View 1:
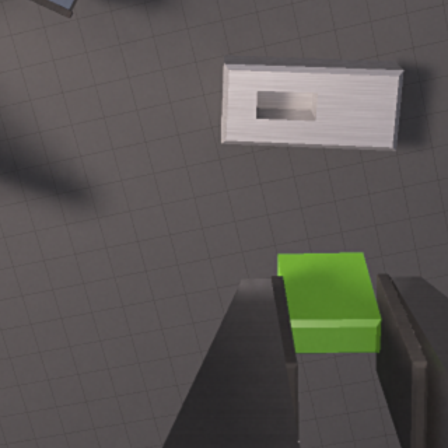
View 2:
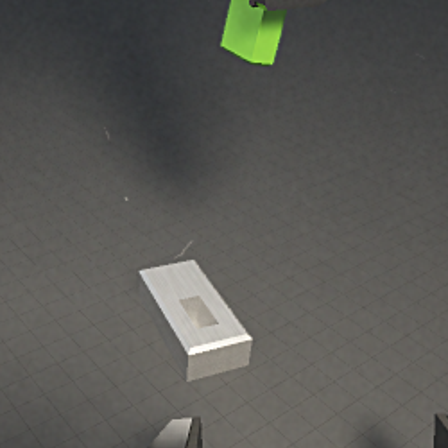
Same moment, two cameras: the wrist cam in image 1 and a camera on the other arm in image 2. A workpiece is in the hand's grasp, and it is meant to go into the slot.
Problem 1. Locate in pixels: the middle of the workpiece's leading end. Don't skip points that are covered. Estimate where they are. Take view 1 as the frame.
[319, 266]

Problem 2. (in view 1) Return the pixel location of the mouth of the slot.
[286, 105]

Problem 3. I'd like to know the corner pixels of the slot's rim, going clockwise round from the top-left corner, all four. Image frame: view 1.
[257, 90], [317, 92], [315, 121], [255, 118]

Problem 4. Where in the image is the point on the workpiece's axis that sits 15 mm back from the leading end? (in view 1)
[329, 318]

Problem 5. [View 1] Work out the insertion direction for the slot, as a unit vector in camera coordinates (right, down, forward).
[0.08, -0.24, 0.97]

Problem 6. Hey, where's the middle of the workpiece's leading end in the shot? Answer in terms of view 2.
[245, 57]

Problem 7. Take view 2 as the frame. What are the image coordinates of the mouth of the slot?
[198, 311]

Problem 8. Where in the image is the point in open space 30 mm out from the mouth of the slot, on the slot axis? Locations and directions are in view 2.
[203, 237]

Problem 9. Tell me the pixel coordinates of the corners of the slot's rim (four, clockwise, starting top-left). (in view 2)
[178, 300], [199, 295], [218, 323], [196, 329]

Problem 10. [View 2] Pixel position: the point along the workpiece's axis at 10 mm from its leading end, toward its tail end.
[255, 17]

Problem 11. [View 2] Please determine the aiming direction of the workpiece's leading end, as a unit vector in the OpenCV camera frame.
[-0.20, 0.83, 0.52]

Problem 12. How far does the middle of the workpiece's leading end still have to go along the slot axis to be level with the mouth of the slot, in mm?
84.2 mm

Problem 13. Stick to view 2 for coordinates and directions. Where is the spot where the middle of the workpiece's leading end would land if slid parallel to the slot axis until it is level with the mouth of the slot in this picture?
[219, 306]

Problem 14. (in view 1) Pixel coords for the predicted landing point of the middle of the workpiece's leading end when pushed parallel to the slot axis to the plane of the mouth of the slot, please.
[285, 135]

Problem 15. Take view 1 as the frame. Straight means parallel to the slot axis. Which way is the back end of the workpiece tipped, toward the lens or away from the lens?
Away from the lens

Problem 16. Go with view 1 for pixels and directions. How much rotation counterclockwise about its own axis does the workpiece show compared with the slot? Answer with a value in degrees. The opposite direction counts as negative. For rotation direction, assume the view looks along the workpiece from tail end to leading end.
4

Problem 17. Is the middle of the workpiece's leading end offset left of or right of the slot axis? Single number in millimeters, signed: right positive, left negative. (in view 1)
-2.3

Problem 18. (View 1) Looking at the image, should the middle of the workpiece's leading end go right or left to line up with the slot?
right

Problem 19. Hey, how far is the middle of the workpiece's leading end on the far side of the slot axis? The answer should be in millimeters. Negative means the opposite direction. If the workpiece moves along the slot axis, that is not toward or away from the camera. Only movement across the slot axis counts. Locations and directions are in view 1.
8.0

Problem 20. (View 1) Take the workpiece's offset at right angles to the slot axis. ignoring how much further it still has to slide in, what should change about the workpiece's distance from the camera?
make it closer
